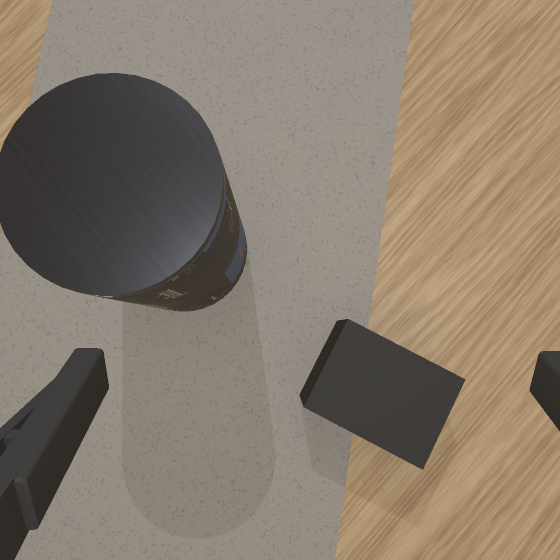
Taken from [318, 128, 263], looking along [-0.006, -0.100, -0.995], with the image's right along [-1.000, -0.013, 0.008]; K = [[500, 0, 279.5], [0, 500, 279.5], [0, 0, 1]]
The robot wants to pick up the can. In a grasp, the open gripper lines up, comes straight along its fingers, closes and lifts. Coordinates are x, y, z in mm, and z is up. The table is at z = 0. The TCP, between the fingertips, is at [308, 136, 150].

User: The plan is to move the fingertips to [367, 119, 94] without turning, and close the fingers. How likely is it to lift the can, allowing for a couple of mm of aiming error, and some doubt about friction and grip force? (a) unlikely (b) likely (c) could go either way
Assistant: a
